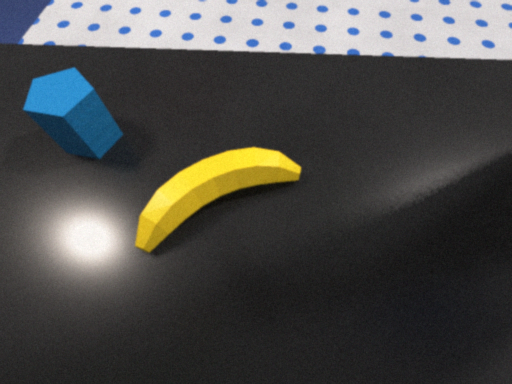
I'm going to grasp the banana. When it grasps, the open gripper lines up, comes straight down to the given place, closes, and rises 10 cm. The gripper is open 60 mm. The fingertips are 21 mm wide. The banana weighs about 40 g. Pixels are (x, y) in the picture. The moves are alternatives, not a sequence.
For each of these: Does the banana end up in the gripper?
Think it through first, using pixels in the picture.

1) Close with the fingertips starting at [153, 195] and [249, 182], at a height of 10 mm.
Way in: a finger hits the banana at [249, 167].
Answer: No.

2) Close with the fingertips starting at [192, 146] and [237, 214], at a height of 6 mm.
Way in: clear.
The fingers overlap it by 18 mm from their tips.
Width at the pads: 28 mm
Once gripped, the pads press on it head-on.
Weight: about 40 g
Center of mass: [214, 184], 4 mm horizontally from the middle of where it's gripped
The pads can hold that.
Answer: Yes.

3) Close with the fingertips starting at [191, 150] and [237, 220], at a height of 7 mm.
Way in: clear.
The fingers overlap it by 17 mm from their tips.
Width at the pads: 28 mm
Once gripped, the pads press on it about 5° from head-on.
Weight: about 40 g
Center of mass: [214, 184], 4 mm horizontally from the middle of where it's gripped
The pads can hold that.
Answer: Yes.
